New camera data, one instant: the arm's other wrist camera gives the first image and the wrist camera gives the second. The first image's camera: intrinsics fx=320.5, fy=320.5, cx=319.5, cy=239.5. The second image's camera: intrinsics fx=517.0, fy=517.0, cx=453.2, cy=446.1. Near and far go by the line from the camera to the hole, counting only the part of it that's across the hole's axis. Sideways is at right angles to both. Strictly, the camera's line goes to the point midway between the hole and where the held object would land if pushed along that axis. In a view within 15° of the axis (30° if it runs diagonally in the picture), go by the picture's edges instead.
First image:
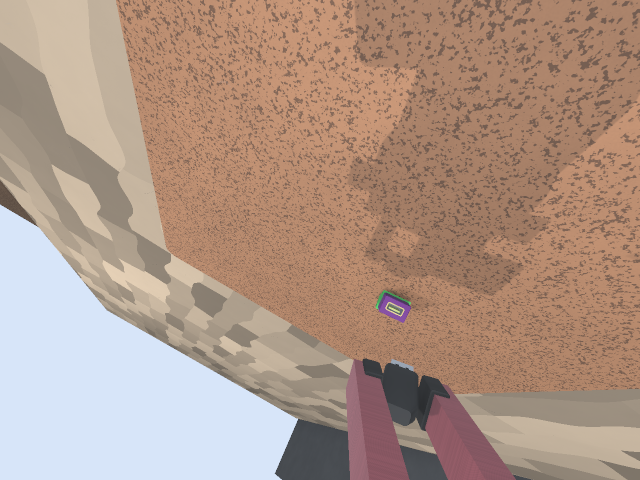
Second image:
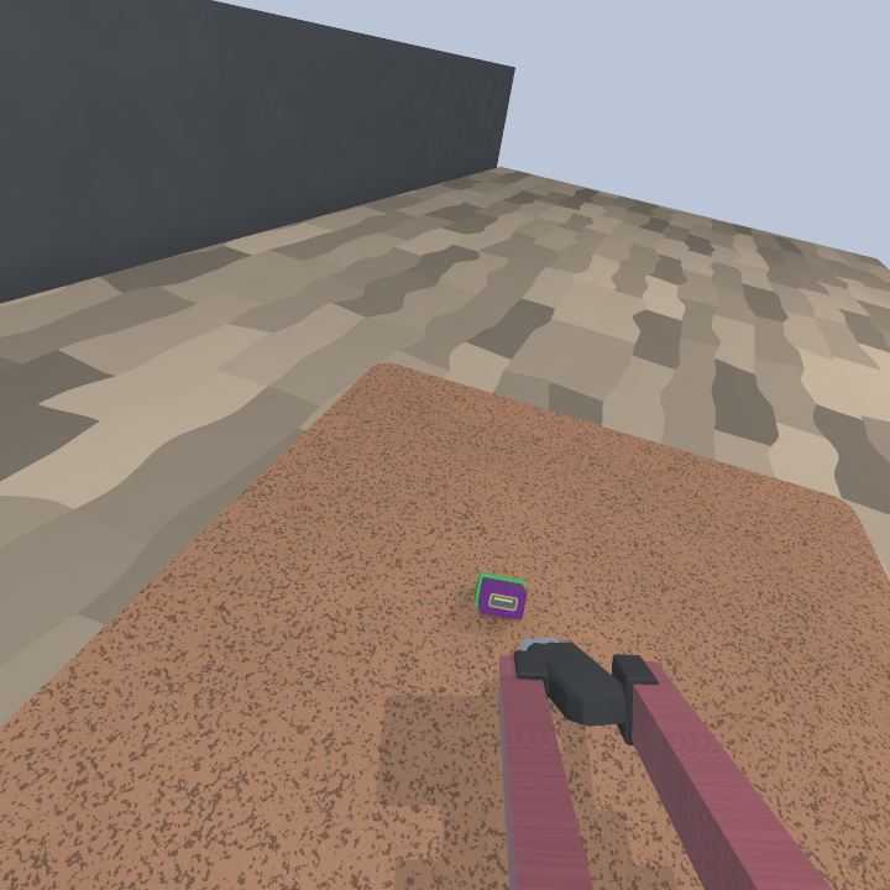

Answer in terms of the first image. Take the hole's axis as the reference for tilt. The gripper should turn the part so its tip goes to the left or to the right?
So the tip goes to the left.
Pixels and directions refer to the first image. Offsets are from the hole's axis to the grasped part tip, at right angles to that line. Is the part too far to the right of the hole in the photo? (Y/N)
N
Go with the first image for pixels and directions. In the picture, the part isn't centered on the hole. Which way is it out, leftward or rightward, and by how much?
Leftward, 5.2 mm
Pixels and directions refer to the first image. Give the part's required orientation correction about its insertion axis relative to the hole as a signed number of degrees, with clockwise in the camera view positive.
10°
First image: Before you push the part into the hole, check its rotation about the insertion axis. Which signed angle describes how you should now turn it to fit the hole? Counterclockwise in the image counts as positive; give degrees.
-10°
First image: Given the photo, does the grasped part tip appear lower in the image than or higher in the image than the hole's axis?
lower
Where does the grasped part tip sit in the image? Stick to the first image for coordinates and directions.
(401, 366)
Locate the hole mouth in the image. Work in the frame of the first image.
(394, 309)
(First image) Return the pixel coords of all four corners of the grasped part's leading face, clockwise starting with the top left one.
(391, 358), (413, 366), (411, 374), (389, 366)
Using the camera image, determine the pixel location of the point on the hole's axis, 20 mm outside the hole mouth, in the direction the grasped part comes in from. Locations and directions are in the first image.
(397, 315)
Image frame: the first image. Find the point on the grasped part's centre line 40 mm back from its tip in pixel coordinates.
(396, 403)
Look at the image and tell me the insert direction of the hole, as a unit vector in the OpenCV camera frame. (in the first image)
[0.13, -0.02, 0.99]
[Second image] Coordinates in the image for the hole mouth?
(503, 602)
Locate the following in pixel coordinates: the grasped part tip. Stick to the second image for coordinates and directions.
(538, 644)
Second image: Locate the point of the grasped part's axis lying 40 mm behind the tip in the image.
(589, 696)
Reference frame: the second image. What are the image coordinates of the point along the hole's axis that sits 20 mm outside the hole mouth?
(507, 615)
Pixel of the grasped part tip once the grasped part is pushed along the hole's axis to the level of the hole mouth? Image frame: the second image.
(507, 578)
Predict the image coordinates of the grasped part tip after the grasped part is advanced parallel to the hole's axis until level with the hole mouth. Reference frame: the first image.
(388, 322)
